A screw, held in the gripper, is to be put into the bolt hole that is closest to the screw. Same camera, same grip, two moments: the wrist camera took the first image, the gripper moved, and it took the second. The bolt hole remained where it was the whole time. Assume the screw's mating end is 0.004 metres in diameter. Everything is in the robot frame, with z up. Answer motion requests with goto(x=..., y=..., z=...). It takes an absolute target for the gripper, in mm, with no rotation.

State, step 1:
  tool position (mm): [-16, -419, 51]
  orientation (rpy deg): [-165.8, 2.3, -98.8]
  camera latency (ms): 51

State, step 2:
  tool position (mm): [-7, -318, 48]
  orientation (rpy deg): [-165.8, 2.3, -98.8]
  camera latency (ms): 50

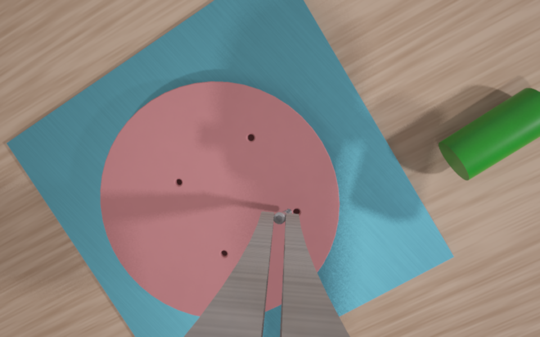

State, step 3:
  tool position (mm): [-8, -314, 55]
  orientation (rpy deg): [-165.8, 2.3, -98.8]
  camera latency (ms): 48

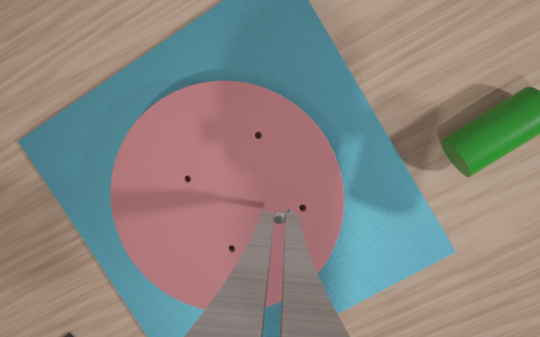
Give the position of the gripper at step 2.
[-7, -318, 48]
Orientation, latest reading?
[-165.8, 2.3, -98.8]
